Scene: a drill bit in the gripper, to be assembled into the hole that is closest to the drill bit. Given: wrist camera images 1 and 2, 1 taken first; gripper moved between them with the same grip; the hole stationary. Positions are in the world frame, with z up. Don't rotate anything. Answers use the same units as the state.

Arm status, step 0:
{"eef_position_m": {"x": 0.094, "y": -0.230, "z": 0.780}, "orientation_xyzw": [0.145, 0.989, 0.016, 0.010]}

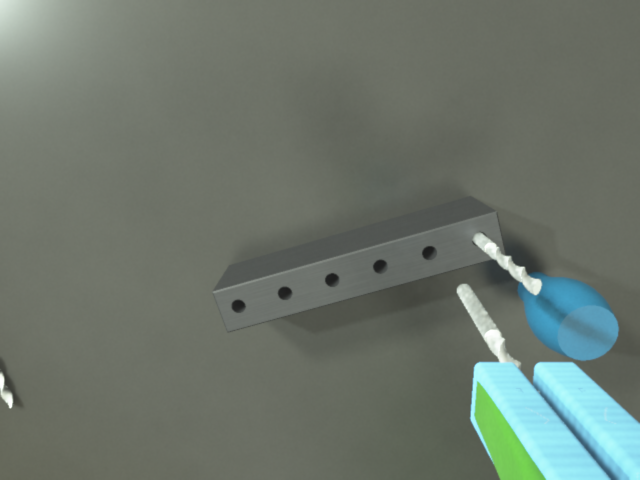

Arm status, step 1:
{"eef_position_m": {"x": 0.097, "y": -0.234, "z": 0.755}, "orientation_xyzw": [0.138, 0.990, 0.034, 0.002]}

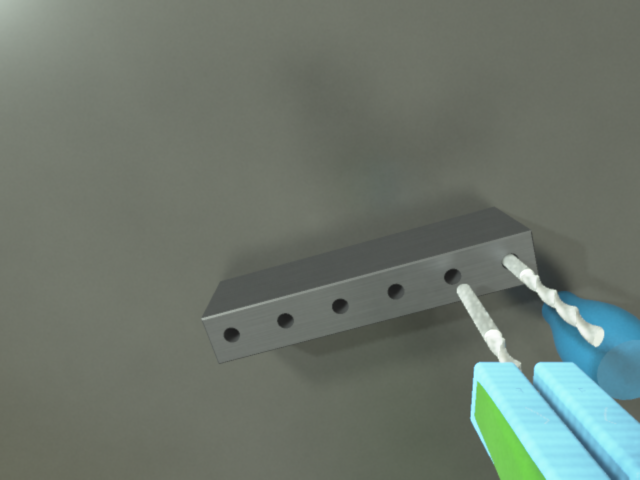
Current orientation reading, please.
[0.138, 0.990, 0.034, 0.002]

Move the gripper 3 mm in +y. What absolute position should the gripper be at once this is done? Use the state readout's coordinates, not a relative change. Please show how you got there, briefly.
Now at {"x": 0.097, "y": -0.234, "z": 0.755}
Move by {"x": 0.000, "y": 0.003, "z": 0.000}
x: 0.097 + 0.000 = 0.097
y: -0.234 + 0.003 = -0.231
z: 0.755 + 0.000 = 0.755
So: {"x": 0.097, "y": -0.231, "z": 0.755}

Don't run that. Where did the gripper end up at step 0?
{"x": 0.094, "y": -0.230, "z": 0.780}

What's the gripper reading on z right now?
0.755
